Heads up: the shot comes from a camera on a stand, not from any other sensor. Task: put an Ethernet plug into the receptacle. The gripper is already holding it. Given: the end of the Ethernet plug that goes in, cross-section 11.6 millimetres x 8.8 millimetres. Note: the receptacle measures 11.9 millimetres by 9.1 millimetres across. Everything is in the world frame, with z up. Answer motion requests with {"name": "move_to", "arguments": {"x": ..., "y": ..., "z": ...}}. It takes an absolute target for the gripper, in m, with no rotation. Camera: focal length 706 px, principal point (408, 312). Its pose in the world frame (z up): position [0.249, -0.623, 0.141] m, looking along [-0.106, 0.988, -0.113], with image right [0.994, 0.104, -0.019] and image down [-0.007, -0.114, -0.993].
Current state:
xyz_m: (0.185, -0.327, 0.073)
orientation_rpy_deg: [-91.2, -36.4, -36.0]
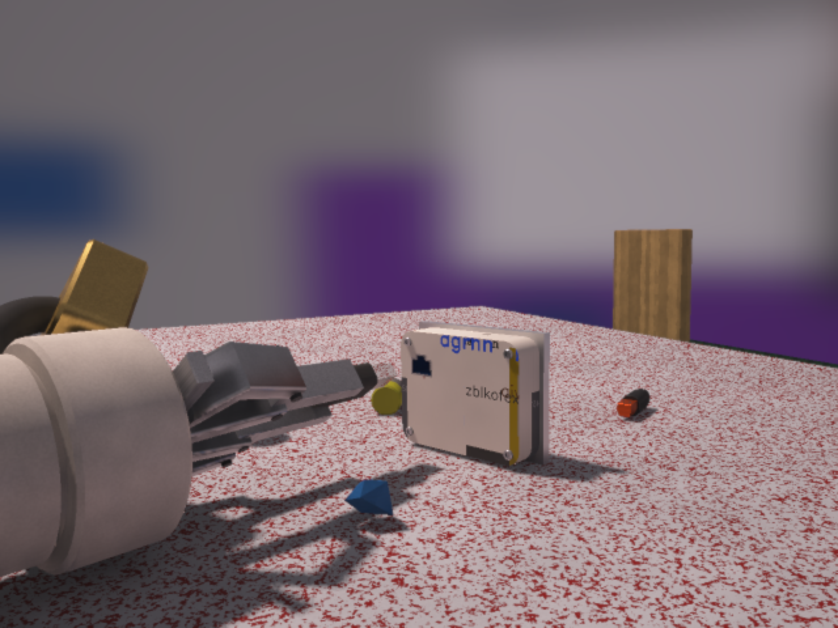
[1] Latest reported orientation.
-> [-91.2, -36.4, -36.0]

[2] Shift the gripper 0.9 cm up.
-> {"name": "move_to", "arguments": {"x": 0.185, "y": -0.327, "z": 0.082}}
